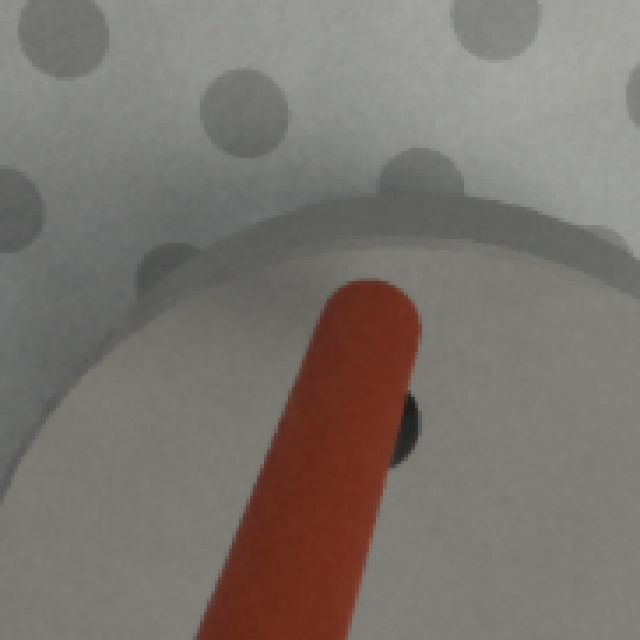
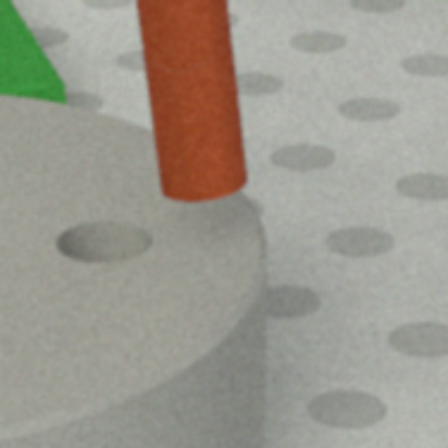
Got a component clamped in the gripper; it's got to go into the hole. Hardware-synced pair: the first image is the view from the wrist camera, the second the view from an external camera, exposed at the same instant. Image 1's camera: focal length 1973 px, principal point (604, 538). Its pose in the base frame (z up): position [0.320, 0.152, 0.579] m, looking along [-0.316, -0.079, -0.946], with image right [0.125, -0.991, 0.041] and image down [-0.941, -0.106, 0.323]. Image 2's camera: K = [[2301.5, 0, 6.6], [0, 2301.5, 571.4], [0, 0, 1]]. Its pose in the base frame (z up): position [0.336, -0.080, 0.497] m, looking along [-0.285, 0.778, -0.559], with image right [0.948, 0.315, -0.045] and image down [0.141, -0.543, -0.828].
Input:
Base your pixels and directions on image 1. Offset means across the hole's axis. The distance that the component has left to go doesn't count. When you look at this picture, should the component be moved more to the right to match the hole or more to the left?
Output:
left
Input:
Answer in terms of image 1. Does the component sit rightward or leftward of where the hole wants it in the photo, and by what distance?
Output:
Rightward, 1.6 mm
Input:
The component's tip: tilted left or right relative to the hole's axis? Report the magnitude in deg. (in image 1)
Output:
right, 2°
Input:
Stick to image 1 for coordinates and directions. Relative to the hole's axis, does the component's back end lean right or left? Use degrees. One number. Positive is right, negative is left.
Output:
-2
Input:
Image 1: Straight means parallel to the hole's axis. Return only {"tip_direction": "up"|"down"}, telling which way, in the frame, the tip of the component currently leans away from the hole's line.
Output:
{"tip_direction": "up"}
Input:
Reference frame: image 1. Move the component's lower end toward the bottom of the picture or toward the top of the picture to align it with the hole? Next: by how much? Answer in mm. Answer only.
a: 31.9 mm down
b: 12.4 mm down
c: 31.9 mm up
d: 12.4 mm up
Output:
b
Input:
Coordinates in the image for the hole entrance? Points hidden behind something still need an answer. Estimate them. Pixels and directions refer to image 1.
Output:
(366, 422)
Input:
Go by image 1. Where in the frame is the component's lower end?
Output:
(370, 327)
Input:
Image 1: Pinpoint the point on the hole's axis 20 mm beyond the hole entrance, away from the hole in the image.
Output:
(351, 476)
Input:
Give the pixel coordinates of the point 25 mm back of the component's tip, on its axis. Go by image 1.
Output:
(340, 422)
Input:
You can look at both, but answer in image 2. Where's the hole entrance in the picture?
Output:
(104, 241)
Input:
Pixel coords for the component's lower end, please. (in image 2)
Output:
(204, 184)
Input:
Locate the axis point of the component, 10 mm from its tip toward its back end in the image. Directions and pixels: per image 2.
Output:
(194, 103)
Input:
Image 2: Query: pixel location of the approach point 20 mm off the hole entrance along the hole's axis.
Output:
(100, 85)
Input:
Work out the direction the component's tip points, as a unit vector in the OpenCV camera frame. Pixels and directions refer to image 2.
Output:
[0.16, 0.85, 0.50]
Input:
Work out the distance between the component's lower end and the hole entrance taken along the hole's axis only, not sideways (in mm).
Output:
8.7 mm
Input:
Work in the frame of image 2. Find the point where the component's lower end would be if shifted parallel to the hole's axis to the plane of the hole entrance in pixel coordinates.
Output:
(204, 252)
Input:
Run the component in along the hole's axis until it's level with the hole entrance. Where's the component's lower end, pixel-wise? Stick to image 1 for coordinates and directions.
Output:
(376, 309)
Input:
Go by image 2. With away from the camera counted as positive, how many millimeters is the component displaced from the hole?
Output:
-3.4 mm
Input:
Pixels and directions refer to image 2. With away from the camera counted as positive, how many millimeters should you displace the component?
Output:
3.4 mm
